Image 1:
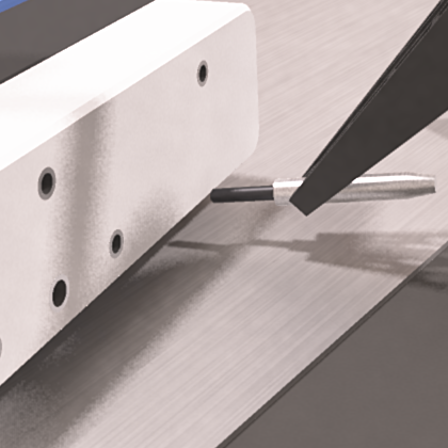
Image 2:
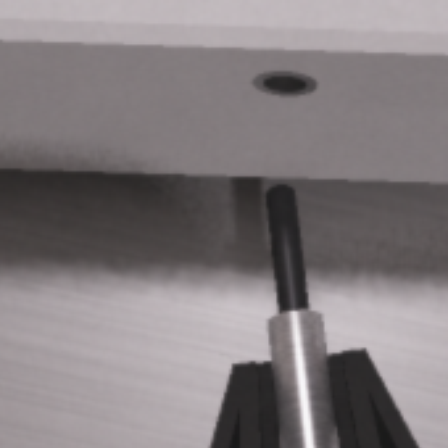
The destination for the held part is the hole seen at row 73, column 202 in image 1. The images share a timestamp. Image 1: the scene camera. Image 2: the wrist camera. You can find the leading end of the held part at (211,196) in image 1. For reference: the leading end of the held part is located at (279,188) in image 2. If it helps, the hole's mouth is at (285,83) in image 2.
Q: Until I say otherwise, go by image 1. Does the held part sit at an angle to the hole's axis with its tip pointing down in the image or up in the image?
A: Down
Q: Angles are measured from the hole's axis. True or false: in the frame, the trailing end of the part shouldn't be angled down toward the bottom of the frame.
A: False
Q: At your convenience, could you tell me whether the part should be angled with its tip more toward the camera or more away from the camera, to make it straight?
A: Away
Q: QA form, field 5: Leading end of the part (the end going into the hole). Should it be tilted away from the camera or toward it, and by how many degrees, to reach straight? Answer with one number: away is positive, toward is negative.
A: 5°
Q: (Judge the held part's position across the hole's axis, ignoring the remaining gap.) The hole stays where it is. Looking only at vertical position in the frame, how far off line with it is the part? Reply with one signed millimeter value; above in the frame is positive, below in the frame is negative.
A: -31.5 mm
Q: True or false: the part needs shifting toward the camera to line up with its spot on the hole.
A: True
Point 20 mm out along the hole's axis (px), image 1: (275,80)
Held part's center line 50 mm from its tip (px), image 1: (398,186)
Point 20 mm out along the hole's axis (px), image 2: (276,273)
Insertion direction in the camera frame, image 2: [0.03, -0.98, 0.21]
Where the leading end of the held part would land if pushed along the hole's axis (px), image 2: (280,177)
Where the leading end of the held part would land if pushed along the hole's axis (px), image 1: (206,195)
